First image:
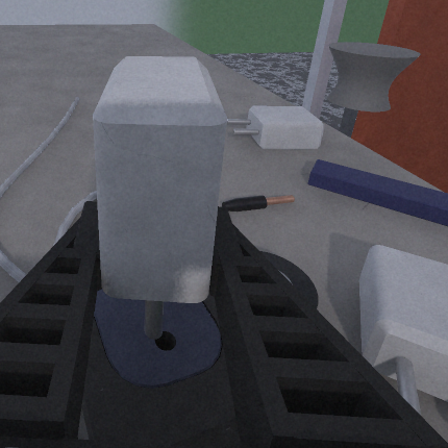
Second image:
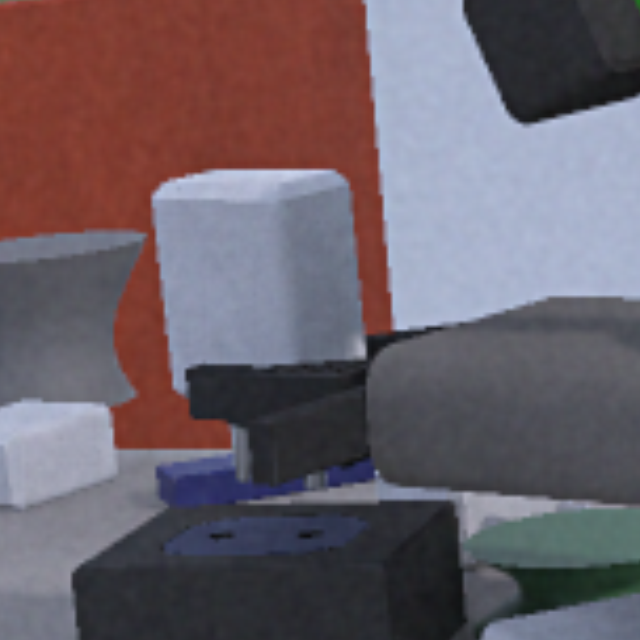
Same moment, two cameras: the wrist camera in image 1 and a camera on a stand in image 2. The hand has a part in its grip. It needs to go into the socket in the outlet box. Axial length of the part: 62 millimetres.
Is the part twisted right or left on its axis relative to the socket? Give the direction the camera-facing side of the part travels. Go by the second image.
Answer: left

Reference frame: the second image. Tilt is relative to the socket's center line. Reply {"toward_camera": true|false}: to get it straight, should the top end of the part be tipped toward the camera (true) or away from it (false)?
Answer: {"toward_camera": false}

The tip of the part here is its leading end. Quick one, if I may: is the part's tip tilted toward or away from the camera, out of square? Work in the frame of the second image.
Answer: Away

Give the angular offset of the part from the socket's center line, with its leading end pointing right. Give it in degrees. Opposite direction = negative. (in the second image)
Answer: 0

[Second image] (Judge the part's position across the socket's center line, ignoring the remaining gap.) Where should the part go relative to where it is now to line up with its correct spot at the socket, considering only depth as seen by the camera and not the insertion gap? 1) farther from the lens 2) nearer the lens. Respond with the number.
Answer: 1

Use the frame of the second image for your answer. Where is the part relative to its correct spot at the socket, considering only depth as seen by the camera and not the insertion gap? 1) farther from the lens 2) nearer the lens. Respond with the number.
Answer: 2

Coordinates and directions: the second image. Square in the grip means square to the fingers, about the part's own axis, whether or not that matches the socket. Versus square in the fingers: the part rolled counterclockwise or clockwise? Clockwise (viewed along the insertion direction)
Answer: clockwise

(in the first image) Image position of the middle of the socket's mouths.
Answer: [151, 312]

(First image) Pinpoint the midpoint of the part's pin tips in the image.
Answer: [154, 300]

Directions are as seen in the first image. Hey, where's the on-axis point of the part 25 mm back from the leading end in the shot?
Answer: [156, 224]

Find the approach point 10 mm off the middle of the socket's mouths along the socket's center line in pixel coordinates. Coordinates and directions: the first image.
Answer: [153, 286]

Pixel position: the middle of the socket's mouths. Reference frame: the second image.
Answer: [265, 535]

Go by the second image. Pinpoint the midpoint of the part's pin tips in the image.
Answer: [280, 484]

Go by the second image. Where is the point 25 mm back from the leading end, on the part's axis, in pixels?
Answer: [267, 362]

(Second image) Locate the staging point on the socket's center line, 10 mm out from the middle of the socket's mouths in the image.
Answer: [260, 486]

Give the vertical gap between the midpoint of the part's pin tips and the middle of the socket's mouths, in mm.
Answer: 10.8

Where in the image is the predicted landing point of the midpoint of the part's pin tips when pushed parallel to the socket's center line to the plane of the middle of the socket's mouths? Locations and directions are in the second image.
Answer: [286, 536]

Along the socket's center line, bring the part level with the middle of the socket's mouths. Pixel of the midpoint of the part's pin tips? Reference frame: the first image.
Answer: [152, 328]
